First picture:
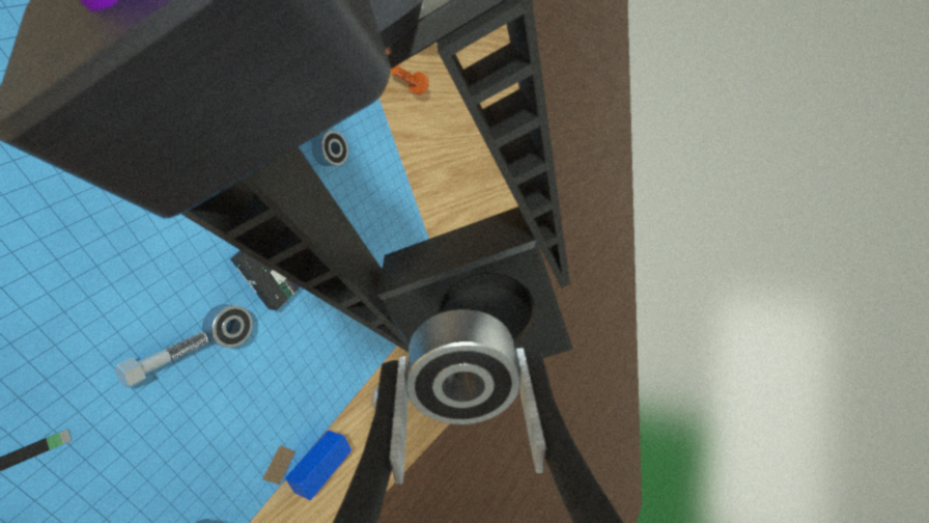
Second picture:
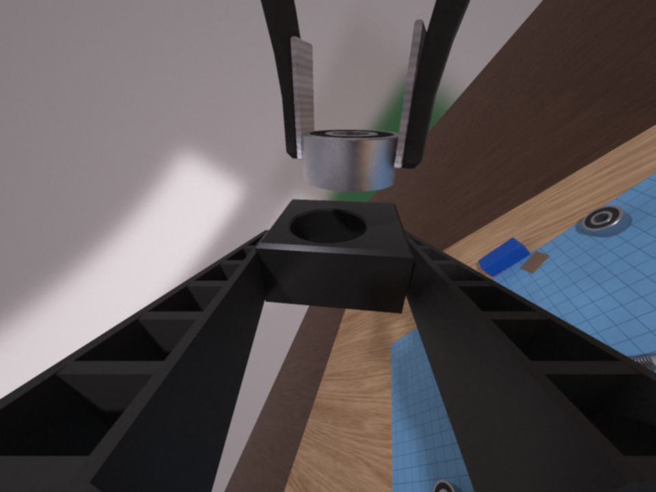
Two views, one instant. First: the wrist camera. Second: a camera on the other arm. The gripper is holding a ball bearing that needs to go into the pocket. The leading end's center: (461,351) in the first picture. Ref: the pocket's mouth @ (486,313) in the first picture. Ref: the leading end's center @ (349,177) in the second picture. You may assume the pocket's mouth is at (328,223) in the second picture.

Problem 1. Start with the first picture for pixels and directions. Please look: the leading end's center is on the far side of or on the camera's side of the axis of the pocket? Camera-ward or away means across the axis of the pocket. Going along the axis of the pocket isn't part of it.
camera's side
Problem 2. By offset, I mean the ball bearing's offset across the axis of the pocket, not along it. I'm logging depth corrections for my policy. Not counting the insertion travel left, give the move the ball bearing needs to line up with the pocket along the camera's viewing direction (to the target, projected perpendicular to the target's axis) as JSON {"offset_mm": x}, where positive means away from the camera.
{"offset_mm": 3.4}
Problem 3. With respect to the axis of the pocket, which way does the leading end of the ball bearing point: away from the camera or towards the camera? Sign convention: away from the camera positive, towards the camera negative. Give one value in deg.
0
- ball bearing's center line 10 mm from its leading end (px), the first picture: (462,376)
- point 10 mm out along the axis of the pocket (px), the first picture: (489,333)
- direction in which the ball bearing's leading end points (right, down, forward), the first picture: [-0.04, -0.53, 0.85]
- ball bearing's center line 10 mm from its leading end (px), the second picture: (350,146)
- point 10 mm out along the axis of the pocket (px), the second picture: (328,200)
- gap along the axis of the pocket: 20.4 mm
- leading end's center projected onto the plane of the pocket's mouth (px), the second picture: (346,230)
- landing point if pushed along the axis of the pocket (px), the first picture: (458,308)
